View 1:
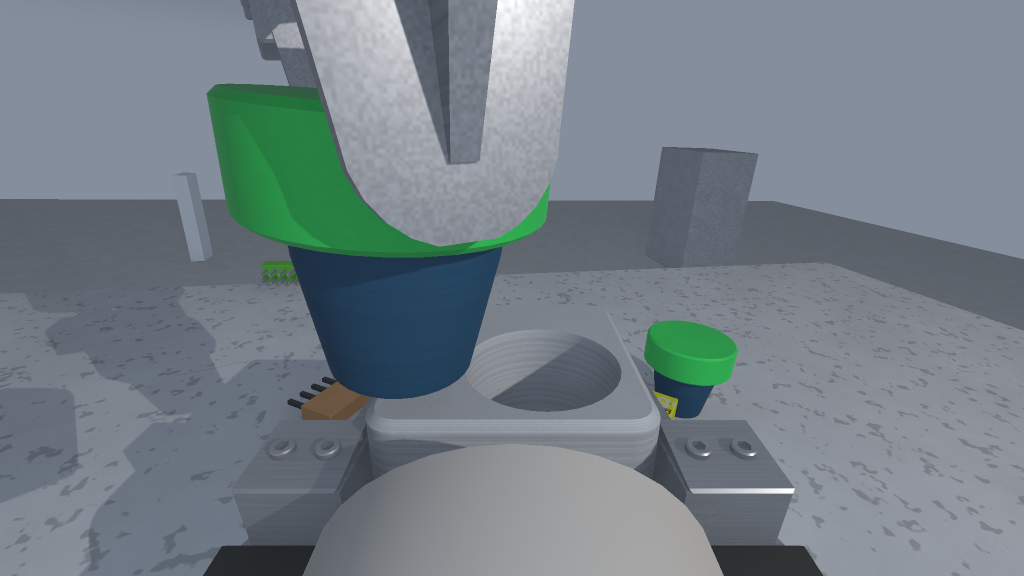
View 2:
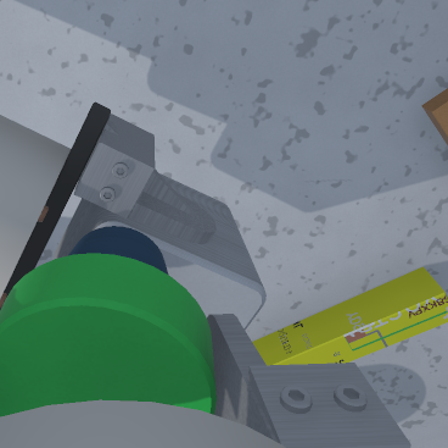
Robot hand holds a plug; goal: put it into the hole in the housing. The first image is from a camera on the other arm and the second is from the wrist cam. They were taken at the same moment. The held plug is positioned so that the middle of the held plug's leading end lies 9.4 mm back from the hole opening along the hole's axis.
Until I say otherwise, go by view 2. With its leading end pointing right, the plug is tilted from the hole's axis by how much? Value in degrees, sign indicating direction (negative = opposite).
6
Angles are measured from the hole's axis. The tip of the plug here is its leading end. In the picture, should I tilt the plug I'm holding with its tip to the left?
Yes
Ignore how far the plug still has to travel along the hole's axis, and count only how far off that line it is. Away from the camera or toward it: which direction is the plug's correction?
Away from the camera.
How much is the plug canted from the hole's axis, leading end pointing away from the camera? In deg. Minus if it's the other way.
-3
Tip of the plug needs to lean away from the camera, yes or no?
Yes
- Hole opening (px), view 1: (541, 363)
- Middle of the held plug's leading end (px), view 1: (403, 354)
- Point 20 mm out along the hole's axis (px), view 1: (544, 278)
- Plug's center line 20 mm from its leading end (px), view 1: (401, 253)
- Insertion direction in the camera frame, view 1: [0.00, 0.94, 0.34]
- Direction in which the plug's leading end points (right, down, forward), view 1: [-0.09, 0.91, 0.40]
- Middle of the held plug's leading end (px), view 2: (117, 267)
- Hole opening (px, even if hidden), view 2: (116, 334)
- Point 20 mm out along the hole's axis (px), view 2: (115, 382)
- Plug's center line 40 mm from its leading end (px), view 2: (96, 382)
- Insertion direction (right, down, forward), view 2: [0.03, -0.41, 0.91]
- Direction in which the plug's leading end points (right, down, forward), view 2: [0.13, -0.45, 0.88]
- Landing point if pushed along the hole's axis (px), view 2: (117, 249)
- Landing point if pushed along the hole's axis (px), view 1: (407, 397)
